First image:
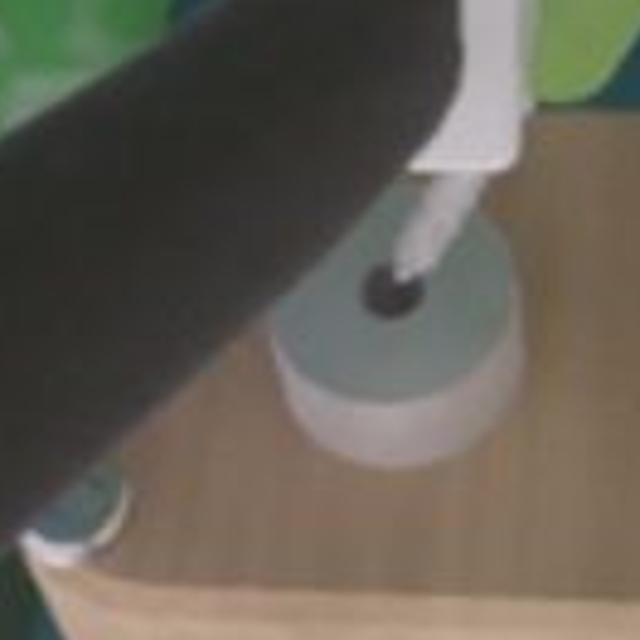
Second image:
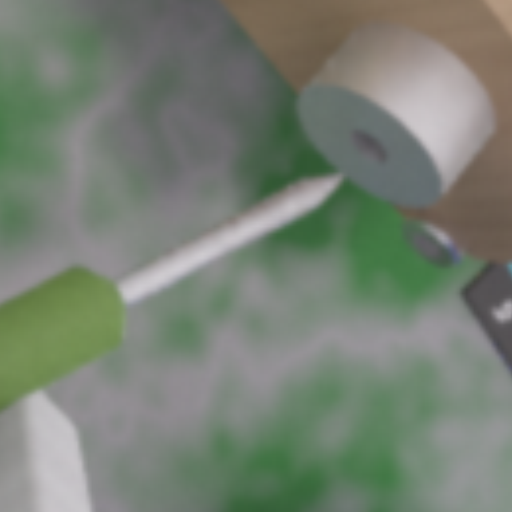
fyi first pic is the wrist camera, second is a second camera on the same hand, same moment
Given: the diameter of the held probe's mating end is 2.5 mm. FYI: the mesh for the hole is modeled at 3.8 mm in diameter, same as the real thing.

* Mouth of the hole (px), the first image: (391, 290)
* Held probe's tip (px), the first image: (399, 279)
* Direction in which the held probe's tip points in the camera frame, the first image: [-0.35, 0.59, 0.73]
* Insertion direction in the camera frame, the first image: [0.00, 0.65, 0.76]
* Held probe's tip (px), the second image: (342, 176)
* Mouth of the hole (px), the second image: (368, 146)
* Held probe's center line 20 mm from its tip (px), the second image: (153, 276)
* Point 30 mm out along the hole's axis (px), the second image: (151, 405)
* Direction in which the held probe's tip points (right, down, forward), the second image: [0.83, -0.38, 0.40]
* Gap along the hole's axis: 4.8 mm
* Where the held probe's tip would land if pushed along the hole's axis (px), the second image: (375, 136)
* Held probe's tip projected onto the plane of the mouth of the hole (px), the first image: (406, 321)

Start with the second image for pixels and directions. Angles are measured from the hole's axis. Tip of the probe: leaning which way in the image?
Right

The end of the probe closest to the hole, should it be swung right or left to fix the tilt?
It should be swung left.

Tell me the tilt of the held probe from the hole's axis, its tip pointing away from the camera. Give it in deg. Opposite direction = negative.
10

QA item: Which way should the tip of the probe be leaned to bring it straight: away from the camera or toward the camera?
The tip should be leaned 10° toward the camera.

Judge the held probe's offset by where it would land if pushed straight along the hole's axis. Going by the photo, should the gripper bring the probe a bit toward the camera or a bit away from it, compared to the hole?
A bit away from the camera, 2.3 mm.

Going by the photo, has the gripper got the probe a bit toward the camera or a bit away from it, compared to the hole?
A bit toward the camera, 2.3 mm.

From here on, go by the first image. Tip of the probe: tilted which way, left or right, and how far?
20° to the left

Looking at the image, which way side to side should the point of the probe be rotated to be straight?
Right
